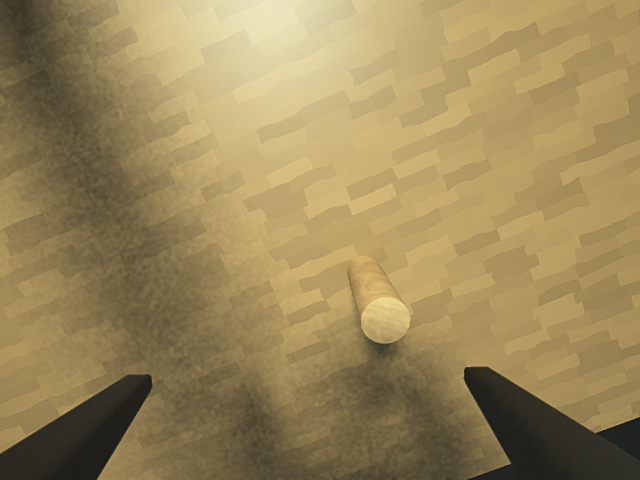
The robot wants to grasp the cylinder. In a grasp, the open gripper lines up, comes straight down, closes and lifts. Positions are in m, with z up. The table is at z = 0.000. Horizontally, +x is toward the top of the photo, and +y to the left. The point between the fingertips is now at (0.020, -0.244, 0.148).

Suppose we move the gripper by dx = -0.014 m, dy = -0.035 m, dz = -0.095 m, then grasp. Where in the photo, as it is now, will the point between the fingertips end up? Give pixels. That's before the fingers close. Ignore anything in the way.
(374, 304)

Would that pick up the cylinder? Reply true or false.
true

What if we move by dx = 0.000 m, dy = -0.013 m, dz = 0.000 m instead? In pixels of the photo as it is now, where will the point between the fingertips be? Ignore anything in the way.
(350, 377)

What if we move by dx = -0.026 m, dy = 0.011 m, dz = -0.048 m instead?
(285, 369)
